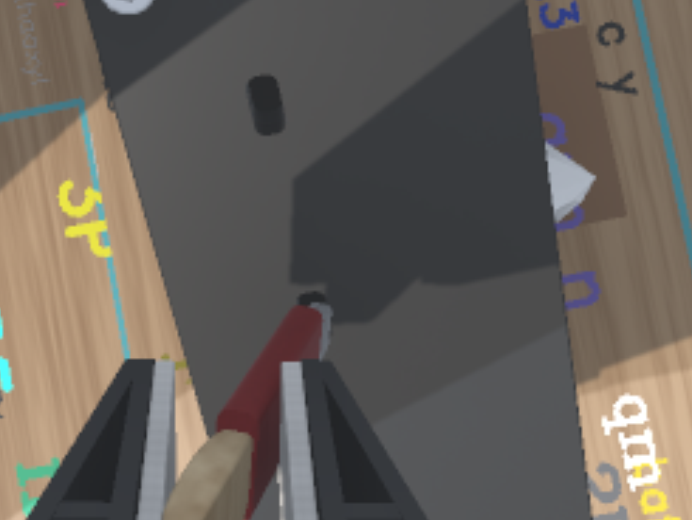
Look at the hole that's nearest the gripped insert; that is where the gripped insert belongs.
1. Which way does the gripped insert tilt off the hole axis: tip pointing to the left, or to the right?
Right
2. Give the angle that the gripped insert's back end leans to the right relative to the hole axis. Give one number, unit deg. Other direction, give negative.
-16.5
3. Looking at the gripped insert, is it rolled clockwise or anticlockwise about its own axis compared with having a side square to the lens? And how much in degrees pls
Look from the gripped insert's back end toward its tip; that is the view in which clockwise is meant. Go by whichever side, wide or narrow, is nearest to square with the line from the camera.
Anticlockwise, 22.9°
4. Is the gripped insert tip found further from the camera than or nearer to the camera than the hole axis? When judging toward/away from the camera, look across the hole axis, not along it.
Nearer
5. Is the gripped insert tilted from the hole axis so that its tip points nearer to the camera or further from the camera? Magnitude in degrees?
Further, 7.9°
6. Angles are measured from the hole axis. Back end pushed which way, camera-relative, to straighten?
Away from the camera.
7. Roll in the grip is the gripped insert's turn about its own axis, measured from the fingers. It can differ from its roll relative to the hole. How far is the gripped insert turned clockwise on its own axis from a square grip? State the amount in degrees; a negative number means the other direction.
+3.3
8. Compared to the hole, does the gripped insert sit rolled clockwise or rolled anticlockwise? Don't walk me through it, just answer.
Clockwise
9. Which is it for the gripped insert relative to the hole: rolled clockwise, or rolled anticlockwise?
Clockwise
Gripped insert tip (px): [318, 326]
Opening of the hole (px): [314, 317]
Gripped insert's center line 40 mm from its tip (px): [216, 496]
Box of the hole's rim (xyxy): [296, 291, 332, 343]
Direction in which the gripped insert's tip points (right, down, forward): [0.30, -0.31, 0.90]
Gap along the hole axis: 3.7 mm
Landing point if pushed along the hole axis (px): [316, 311]
